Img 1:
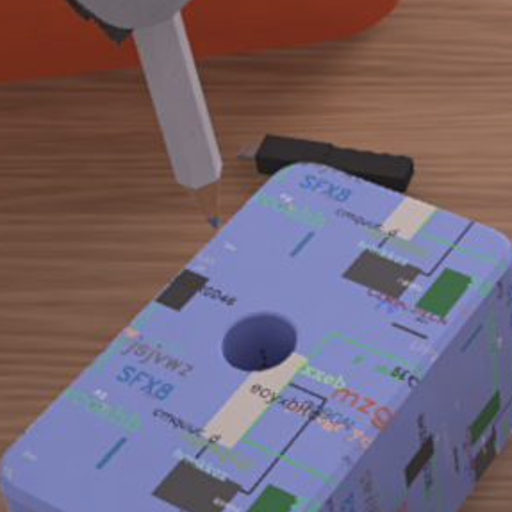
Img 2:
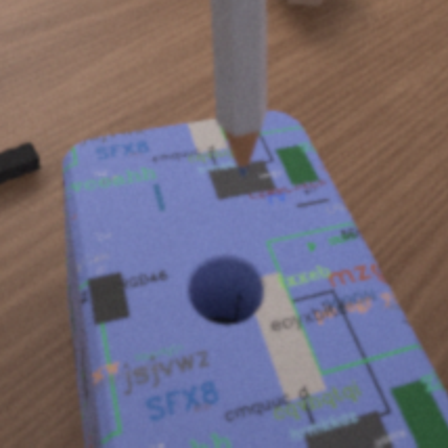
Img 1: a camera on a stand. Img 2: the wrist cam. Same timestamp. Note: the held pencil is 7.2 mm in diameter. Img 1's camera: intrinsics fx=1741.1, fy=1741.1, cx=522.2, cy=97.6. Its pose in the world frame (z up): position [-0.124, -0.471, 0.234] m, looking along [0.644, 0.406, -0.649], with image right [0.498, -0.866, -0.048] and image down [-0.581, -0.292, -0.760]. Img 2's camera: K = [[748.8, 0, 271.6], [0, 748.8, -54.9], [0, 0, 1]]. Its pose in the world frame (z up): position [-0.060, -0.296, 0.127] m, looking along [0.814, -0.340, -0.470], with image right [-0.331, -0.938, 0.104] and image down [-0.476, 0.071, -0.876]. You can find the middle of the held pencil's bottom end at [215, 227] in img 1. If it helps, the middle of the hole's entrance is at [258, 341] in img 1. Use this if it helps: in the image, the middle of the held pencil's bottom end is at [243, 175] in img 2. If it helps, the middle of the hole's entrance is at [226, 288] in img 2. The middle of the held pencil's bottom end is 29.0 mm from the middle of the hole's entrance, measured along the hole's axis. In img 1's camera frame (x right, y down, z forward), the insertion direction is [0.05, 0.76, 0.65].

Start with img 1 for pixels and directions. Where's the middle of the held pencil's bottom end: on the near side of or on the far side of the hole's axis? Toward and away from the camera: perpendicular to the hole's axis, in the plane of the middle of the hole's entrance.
Near side

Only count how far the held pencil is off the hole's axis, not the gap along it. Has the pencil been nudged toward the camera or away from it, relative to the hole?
Toward it

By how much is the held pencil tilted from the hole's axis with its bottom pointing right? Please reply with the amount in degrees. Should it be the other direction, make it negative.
3

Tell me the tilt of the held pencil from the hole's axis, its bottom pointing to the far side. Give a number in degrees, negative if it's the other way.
-5
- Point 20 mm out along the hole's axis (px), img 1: [240, 256]
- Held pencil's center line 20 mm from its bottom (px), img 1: [185, 124]
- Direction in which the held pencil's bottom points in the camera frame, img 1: [0.12, 0.80, 0.58]
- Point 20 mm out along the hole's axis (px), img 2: [236, 202]
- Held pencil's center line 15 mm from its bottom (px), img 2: [241, 93]
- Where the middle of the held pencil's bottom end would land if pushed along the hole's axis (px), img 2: [227, 306]
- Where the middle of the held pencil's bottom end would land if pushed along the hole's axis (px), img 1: [243, 352]
